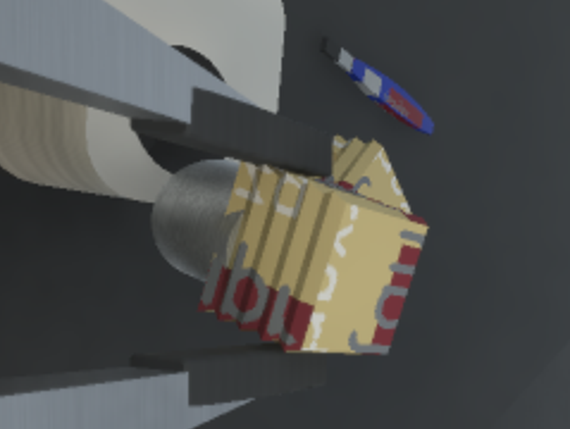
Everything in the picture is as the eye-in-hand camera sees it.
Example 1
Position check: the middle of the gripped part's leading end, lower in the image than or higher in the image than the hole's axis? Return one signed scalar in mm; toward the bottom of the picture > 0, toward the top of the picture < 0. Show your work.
Leading end at (211, 217), hole at (186, 113)
Gap along the axis ≈ 6.8 mm
Pushed straight in, it lands at (180, 212)
Its miss has a component of 99.9 px toward the bottom of the picture
Scale that way ≈ 5.0 px/mm
Offset = 99.9 / 5.0 = 20.0 mm
So: 20.0

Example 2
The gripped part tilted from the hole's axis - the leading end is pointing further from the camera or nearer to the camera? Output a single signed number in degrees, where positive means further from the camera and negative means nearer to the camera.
11

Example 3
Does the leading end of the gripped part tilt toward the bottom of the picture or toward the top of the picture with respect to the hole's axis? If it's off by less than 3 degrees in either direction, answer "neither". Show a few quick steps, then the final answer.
Leading end at (211, 217)
30 mm back along its center line: (324, 265)
If it were straight, that would be at (349, 240)
The difference has a component of 26.6 px toward the bottom of the picture
At about 5.04 px/mm, that's 26.6 / 5.04 = 5.3 mm
Its tail end leans asin(5.3 / 30) = 10° that way, so its leading end points toward the top of the picture
So: Up

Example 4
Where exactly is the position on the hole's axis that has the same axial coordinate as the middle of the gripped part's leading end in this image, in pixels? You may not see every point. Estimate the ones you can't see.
(217, 118)

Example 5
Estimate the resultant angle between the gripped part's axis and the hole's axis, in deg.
15
